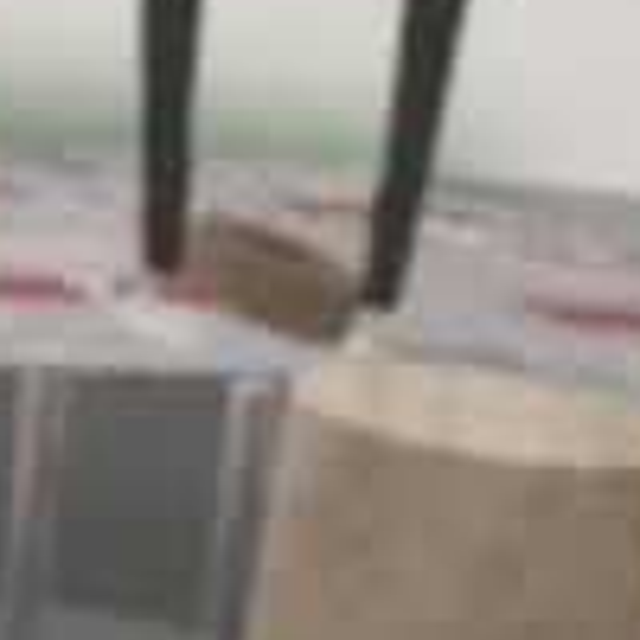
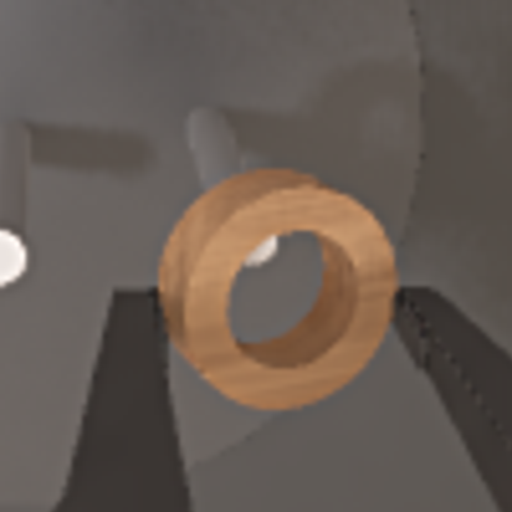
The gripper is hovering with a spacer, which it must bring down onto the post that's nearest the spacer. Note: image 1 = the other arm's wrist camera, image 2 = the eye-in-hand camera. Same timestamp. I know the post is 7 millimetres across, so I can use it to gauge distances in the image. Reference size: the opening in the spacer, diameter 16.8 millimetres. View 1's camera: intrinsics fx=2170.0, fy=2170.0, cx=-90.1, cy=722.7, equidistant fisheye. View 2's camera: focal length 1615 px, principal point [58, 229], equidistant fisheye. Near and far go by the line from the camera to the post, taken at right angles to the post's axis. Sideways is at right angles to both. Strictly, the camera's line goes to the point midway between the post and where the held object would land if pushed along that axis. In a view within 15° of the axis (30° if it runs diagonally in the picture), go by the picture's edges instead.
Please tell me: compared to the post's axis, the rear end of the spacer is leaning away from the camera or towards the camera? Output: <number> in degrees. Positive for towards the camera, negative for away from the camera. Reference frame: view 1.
4
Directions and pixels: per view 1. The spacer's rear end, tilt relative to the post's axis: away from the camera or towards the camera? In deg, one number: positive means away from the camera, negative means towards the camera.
-4
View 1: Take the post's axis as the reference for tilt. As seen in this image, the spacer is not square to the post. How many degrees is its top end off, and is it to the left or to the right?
16 degrees, to the right
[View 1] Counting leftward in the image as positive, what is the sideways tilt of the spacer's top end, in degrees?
-16°
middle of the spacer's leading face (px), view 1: [262, 306]
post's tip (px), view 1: [254, 386]
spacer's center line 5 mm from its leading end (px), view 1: [275, 276]
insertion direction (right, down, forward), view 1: [-0.07, 0.93, 0.37]
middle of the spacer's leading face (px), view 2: [261, 276]
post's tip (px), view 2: [250, 238]
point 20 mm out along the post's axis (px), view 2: [269, 289]
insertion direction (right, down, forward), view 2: [0.00, -0.28, 0.96]
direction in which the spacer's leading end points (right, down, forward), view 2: [-0.29, -0.27, 0.92]
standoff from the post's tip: 12.3 mm
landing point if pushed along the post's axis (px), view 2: [249, 246]
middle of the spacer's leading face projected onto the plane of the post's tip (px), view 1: [252, 387]
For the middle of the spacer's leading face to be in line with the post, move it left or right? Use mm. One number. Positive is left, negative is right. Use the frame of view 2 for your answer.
-0.4
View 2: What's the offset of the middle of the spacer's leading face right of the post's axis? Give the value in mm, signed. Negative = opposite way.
-0.4
